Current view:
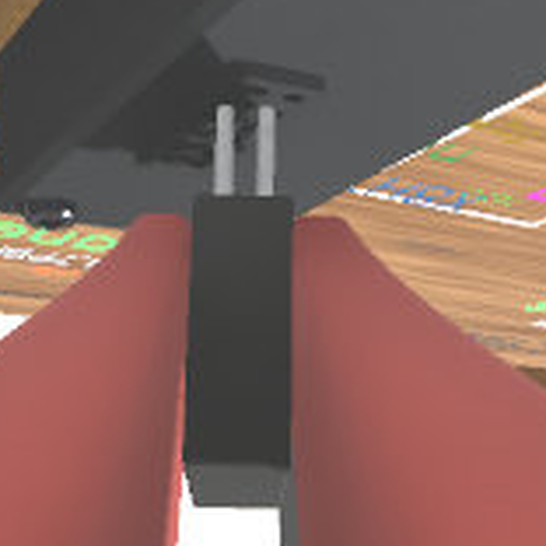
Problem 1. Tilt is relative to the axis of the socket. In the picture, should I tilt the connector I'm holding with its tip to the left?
Yes
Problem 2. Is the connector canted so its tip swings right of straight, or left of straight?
Right
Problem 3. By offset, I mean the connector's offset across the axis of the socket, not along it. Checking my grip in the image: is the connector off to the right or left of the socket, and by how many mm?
Right, 1.8 mm
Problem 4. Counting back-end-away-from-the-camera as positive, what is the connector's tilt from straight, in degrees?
-4 degrees
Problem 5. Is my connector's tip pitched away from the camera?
Yes.
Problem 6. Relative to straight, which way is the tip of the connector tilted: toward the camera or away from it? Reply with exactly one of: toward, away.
away
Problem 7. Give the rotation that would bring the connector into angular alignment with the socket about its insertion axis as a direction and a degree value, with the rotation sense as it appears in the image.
clockwise 30 deg
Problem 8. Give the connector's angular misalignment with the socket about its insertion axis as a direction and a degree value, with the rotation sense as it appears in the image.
anticlockwise 30 deg
